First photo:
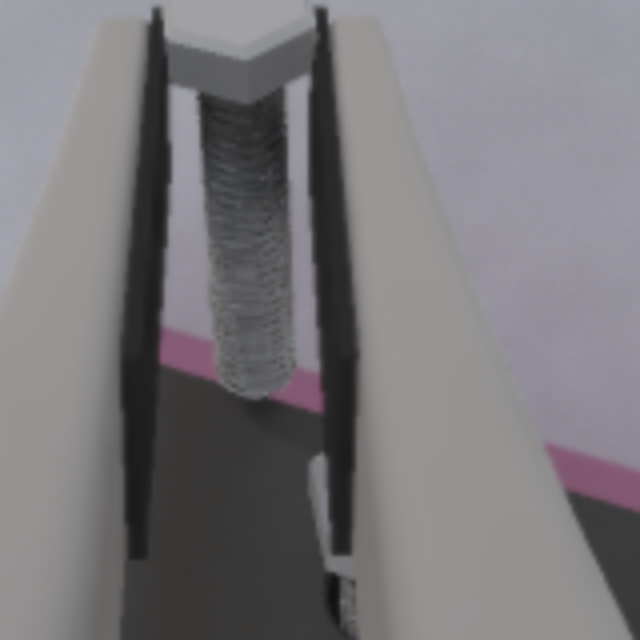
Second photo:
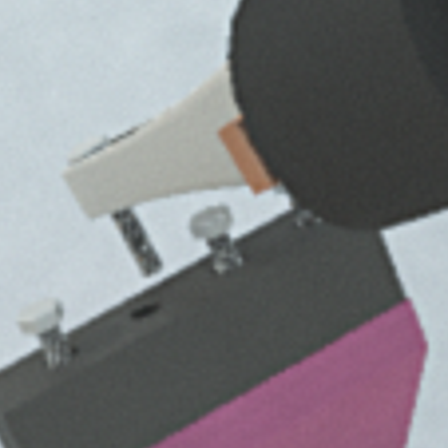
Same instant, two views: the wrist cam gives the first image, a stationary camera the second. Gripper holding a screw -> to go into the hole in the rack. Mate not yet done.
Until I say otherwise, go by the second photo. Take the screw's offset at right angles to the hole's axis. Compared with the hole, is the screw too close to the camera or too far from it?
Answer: Too far
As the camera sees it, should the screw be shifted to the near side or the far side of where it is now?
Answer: the near side
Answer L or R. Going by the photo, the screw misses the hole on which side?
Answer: R
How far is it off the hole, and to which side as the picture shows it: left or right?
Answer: 5.3 mm to the right
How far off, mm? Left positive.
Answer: -5.3 mm
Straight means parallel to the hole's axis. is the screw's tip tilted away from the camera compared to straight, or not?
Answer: no
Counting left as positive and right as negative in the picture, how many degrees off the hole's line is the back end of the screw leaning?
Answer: 4°
